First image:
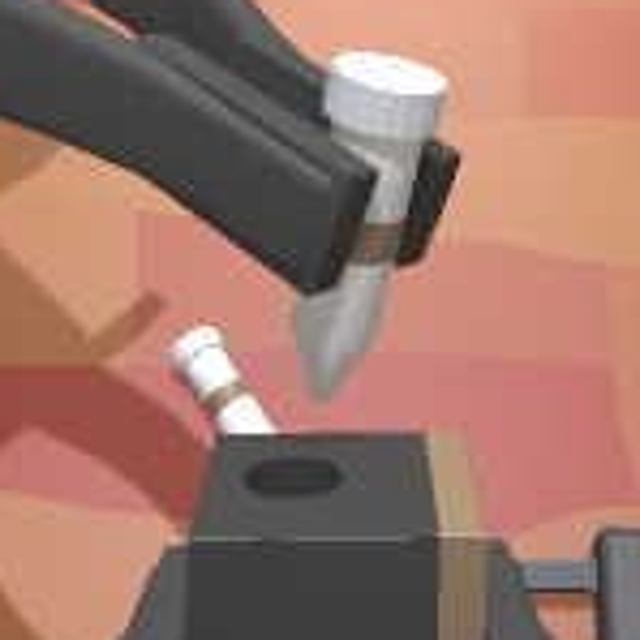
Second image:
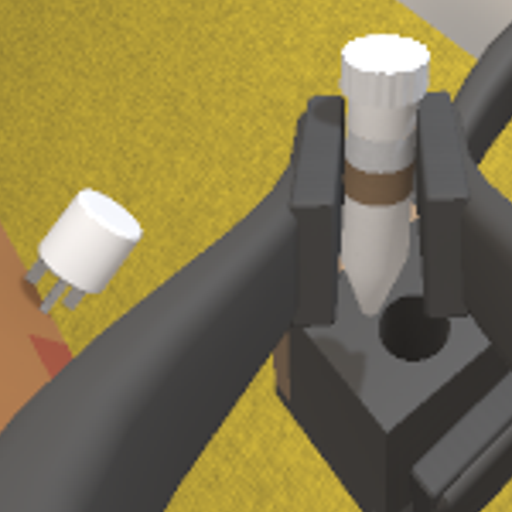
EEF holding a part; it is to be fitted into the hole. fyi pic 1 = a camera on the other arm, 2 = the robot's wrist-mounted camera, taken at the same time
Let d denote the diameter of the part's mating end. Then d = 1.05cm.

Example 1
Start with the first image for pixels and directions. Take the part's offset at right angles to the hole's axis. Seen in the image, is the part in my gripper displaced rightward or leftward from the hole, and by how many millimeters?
Rightward, 3 mm
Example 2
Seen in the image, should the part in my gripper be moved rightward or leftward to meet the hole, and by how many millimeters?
Leftward, 3 mm
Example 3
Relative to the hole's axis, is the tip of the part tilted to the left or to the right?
Left
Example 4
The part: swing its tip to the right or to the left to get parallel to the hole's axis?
Right
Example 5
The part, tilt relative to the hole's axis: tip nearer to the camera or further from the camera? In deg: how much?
Further, 12°
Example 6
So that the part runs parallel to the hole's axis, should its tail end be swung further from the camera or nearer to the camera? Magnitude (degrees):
Further, 12°
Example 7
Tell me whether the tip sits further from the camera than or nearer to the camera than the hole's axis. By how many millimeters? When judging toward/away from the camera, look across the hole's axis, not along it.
Further, 7 mm
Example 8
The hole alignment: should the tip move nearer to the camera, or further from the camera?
Nearer
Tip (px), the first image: (318, 395)
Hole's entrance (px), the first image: (293, 477)
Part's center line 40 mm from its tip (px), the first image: (387, 84)
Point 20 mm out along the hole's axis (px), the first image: (296, 306)
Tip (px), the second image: (370, 309)
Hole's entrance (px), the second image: (414, 327)
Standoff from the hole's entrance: 7 mm
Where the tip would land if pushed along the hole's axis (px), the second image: (370, 341)
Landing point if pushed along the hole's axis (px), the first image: (317, 453)
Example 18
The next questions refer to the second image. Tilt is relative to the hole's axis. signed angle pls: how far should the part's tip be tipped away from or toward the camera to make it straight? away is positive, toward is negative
+15°
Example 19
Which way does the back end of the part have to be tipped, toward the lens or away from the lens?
Toward the lens
